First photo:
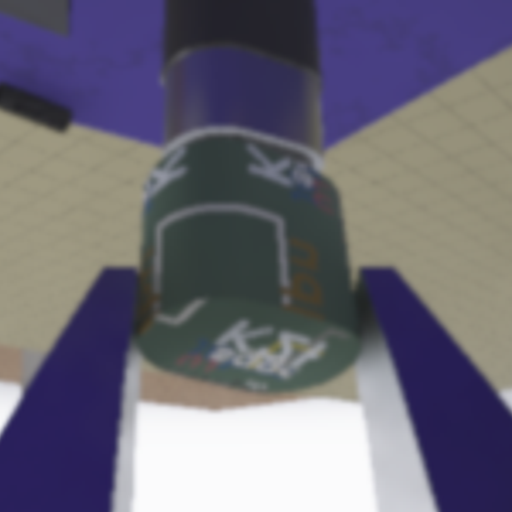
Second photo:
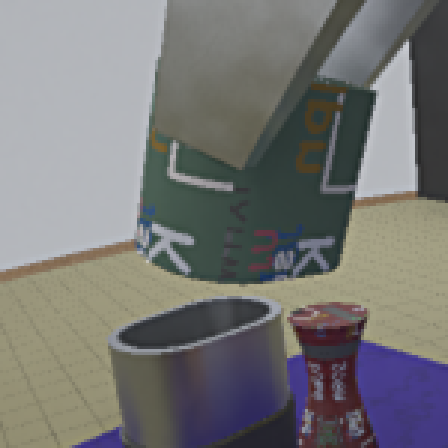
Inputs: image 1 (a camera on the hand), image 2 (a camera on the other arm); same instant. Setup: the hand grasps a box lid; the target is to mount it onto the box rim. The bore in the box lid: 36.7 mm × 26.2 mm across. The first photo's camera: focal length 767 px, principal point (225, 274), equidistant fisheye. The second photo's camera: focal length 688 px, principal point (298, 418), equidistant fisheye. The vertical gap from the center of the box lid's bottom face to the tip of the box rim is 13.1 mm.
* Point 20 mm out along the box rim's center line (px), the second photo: (181, 218)
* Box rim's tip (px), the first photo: (244, 162)
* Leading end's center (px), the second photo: (241, 251)

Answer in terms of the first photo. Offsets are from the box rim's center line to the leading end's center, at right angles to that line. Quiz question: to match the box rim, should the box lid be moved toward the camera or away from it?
Away from it
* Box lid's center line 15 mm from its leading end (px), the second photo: (254, 171)
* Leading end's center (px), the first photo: (243, 199)
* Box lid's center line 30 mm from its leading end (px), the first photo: (250, 336)
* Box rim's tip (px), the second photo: (195, 321)
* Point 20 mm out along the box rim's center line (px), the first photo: (245, 251)
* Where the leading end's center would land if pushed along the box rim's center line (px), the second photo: (248, 319)

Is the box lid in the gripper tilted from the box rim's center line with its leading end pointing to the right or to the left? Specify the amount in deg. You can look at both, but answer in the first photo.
Left, 1°

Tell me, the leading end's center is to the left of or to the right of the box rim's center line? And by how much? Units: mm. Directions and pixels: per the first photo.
0 mm
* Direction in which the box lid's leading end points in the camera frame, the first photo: [-0.02, -0.83, 0.55]

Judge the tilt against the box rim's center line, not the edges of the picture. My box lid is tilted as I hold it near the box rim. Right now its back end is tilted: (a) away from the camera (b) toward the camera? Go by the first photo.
b

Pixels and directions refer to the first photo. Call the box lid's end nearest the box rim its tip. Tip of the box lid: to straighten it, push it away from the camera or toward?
Toward
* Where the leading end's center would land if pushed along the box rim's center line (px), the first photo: (242, 138)

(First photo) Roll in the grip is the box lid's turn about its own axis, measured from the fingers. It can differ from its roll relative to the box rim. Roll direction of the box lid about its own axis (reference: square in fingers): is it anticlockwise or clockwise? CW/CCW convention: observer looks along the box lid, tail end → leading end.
Clockwise
